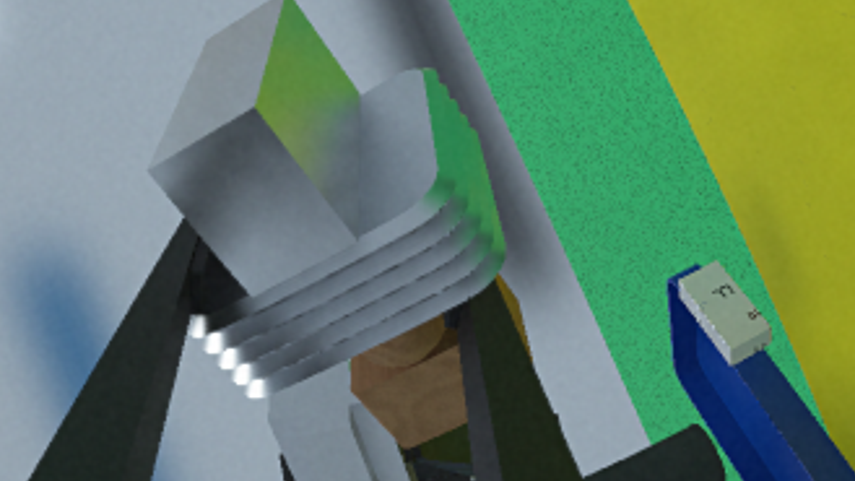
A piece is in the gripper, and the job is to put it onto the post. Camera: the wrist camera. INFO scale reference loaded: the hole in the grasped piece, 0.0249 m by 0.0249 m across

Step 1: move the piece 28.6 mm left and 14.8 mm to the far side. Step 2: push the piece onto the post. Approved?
No. Tilt the piece's tail end 18 degrees right and 4 degrees to the near side, pivoting on its leading end. Roll it 2 degrees counterclockwise, as seen from its tail end. Then make that move, and slide it straight on.
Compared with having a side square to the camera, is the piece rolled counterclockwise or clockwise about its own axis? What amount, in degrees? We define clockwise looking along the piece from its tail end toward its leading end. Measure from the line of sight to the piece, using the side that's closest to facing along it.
Clockwise, 20 degrees
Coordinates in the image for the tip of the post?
(323, 393)
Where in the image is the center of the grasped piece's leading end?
(463, 372)
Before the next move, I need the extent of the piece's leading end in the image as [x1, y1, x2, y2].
[397, 295, 540, 452]
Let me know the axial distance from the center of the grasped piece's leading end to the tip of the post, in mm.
6.5 mm
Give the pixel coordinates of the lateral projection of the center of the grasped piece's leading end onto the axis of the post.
(315, 371)
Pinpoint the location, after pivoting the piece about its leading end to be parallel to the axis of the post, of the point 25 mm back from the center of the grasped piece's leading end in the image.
(436, 274)
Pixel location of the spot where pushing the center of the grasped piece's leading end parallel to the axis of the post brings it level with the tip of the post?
(469, 394)
